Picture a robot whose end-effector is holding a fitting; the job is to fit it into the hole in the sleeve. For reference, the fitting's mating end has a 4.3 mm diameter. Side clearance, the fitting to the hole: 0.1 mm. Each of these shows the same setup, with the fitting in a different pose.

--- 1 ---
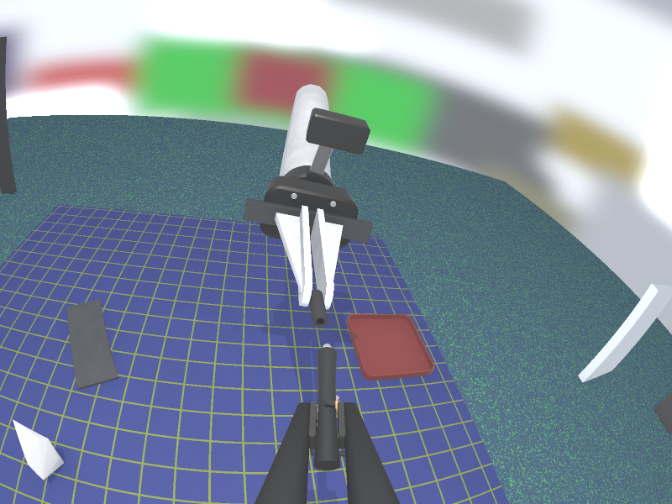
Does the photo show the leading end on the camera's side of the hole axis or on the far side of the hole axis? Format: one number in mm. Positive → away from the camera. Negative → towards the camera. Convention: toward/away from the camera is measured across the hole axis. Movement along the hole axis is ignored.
-1.6
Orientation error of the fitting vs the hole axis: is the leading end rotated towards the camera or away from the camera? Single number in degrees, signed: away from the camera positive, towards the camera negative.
1
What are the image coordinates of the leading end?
[327, 346]
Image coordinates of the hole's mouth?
[320, 321]
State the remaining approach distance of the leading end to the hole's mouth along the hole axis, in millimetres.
19.4 mm

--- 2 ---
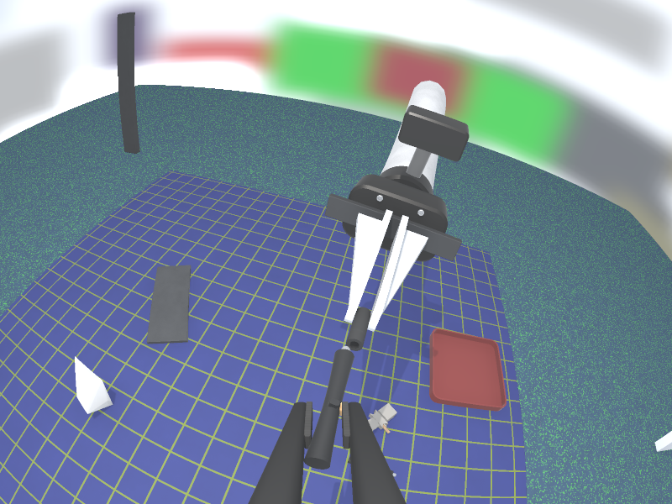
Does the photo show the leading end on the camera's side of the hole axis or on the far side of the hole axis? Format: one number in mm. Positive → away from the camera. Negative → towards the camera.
2.1
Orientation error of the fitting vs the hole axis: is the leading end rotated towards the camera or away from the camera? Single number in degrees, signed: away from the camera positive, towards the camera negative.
4
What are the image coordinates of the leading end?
[346, 348]
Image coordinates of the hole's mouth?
[354, 345]
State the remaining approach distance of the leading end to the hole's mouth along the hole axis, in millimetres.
1.7 mm

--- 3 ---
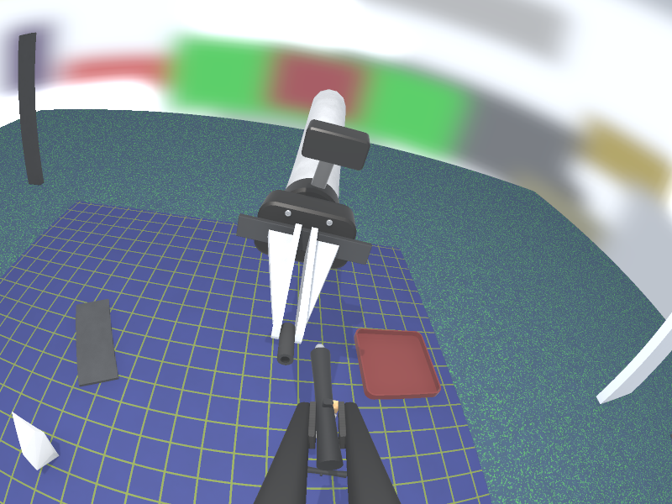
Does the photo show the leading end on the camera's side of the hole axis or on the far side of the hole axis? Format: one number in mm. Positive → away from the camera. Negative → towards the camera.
-10.3
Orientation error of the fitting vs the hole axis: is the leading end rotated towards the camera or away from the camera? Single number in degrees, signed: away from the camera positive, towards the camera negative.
0
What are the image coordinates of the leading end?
[319, 346]
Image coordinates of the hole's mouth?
[285, 359]
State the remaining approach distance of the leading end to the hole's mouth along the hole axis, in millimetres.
0.2 mm
